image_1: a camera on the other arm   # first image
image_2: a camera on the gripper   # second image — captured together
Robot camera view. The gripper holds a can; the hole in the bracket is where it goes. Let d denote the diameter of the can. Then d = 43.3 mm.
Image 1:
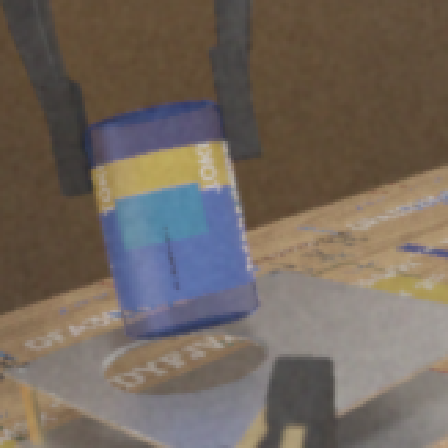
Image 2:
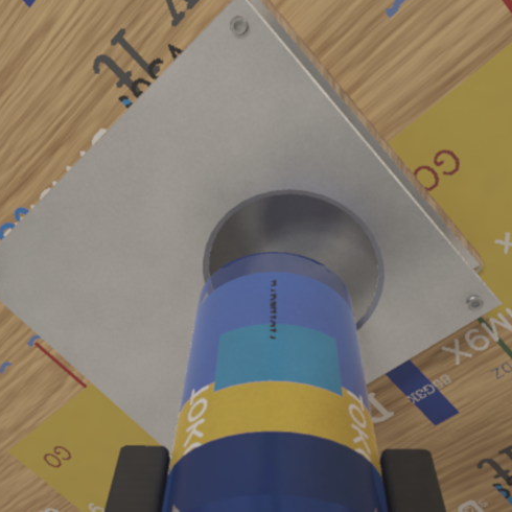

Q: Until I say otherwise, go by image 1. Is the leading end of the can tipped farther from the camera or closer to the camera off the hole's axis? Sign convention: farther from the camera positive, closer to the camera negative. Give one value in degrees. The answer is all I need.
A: -14

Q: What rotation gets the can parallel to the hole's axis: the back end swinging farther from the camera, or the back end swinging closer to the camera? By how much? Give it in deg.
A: 14 deg closer

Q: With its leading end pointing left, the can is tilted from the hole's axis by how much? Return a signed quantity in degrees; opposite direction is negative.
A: -5

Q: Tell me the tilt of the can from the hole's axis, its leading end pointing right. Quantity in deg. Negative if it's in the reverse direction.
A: 5
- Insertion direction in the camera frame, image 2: [0.13, -0.38, 0.91]
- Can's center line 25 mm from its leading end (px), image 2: (274, 379)
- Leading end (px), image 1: (194, 325)
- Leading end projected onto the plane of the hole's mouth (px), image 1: (197, 351)
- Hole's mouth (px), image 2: (291, 276)
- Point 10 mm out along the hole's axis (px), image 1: (179, 329)

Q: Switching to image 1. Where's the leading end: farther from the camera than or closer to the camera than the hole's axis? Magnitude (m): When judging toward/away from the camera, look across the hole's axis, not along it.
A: 0.0053 m farther

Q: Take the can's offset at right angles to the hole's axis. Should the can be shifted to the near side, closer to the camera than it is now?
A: Yes
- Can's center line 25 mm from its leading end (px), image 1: (177, 246)
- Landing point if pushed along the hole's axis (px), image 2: (277, 292)
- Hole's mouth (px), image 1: (184, 359)
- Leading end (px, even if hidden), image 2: (274, 307)
